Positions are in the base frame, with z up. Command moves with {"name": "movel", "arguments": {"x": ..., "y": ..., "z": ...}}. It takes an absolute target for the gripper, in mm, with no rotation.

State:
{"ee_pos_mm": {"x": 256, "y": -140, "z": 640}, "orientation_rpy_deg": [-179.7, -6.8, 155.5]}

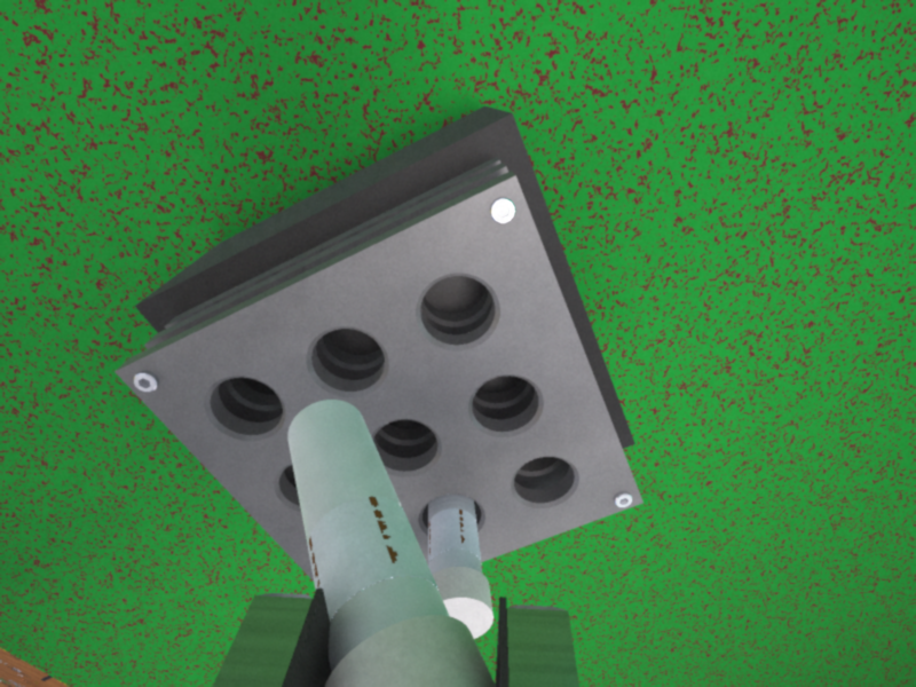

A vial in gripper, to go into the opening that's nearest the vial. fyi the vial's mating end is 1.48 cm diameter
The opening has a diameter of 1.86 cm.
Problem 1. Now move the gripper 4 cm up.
{"name": "movel", "arguments": {"x": 256, "y": -140, "z": 680}}
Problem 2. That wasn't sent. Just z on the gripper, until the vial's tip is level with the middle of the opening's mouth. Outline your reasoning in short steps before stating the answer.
Now at {"x": 256, "y": -140, "z": 640}
Move by {"x": 0, "y": 0, "z": -31}
x: 256 + 0 = 256
y: -140 + 0 = -140
z: 640 - 31 = 609
=> {"name": "movel", "arguments": {"x": 256, "y": -140, "z": 609}}
